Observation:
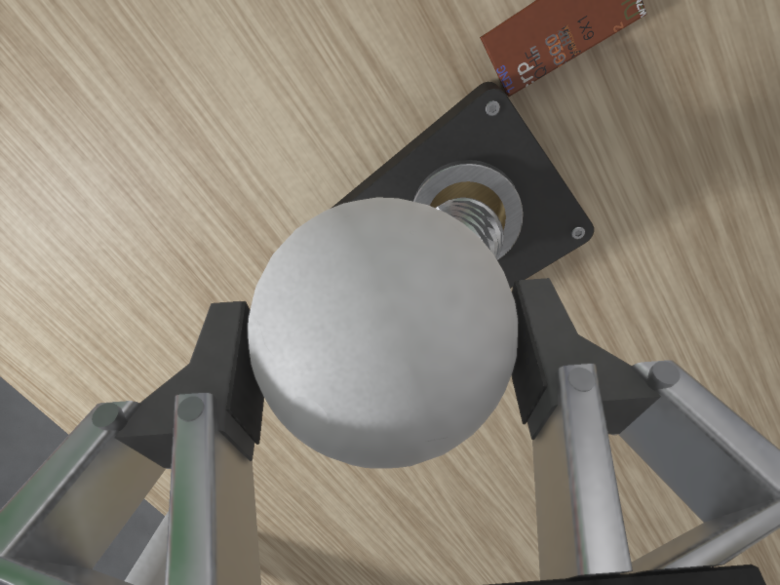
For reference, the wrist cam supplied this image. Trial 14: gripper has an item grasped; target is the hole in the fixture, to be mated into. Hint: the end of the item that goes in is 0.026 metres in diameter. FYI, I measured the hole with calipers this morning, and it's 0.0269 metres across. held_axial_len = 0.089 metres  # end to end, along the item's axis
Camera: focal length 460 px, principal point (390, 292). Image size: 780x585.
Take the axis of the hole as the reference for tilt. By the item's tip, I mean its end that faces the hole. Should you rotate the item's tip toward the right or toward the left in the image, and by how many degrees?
Toward the left, 19°
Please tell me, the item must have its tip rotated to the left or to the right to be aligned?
To the left.
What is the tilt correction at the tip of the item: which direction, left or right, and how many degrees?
Left, 19°
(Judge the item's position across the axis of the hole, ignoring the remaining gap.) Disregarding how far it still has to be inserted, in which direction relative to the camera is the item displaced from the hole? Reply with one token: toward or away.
away
